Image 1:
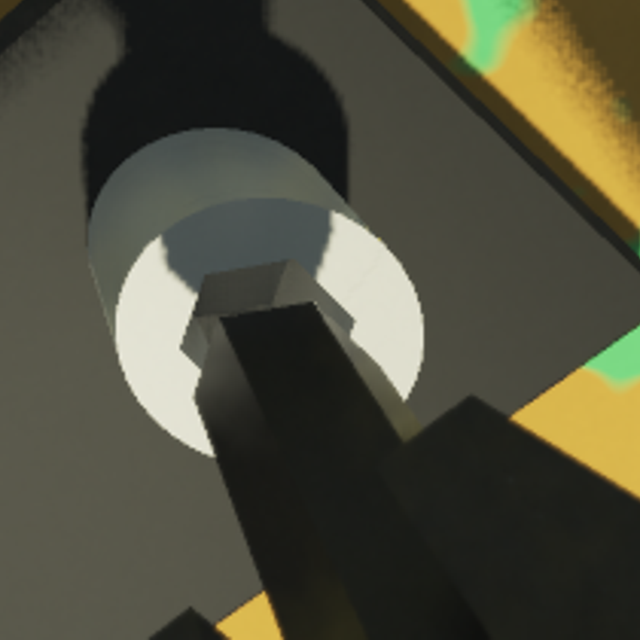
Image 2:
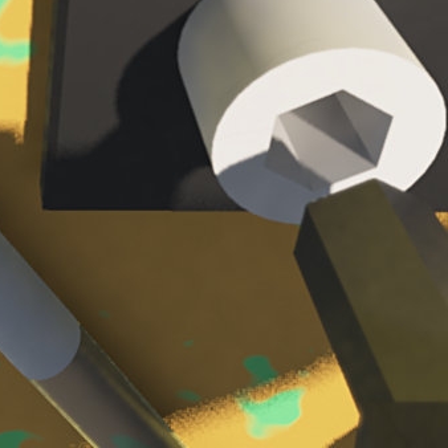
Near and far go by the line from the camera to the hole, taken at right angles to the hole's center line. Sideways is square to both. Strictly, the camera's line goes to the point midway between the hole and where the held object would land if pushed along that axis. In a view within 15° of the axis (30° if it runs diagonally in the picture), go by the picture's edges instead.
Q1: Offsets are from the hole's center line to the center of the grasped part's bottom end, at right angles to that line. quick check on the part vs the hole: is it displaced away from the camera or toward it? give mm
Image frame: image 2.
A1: away from the camera, 1.2 mm
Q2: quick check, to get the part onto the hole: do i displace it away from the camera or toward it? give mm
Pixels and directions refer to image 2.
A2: toward the camera, 1.2 mm
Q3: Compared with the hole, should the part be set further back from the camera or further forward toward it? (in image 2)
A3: Further forward
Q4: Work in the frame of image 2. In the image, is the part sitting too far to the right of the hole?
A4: No
